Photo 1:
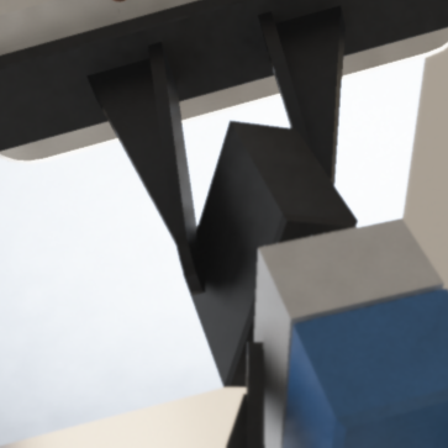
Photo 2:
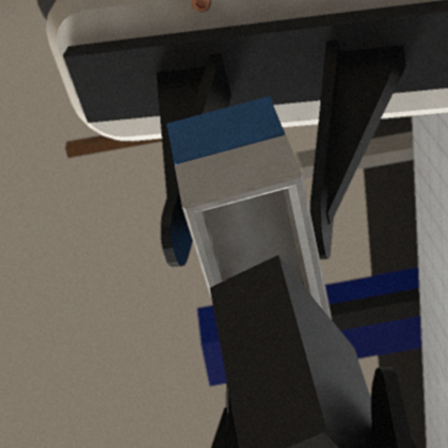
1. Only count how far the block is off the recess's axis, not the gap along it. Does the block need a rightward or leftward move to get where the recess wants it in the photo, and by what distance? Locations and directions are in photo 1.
Rightward, 2.5 mm
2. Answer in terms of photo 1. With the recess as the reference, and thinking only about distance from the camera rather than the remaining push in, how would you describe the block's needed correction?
Closer to the camera
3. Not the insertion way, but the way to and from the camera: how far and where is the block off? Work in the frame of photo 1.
2.0 mm too far from the camera
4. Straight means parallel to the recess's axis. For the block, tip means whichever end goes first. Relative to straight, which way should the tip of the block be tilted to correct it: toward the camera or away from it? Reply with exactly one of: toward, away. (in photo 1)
away
